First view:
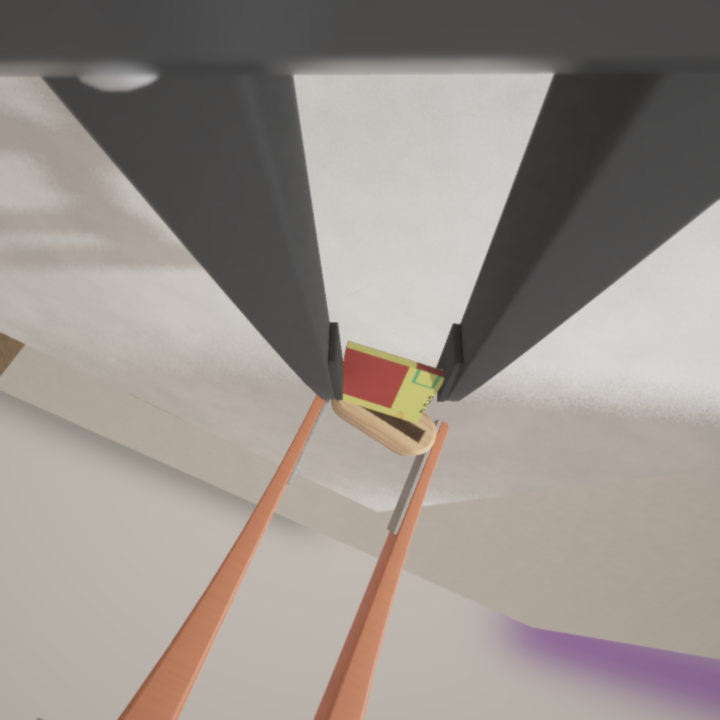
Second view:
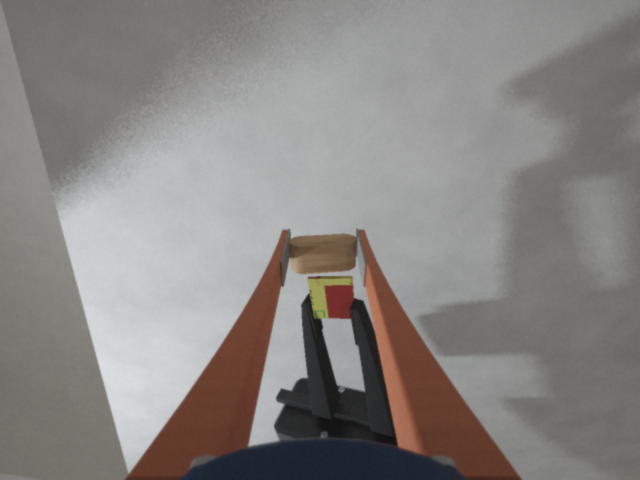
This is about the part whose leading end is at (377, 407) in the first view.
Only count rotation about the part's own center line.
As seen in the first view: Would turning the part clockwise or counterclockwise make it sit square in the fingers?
counterclockwise
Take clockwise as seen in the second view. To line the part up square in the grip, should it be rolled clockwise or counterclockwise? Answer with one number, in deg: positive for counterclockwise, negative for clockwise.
-15
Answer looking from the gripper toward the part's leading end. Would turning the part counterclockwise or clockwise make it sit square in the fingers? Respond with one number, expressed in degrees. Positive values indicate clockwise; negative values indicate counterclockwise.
-15
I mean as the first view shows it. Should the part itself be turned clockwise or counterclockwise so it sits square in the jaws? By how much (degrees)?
counterclockwise, 15°
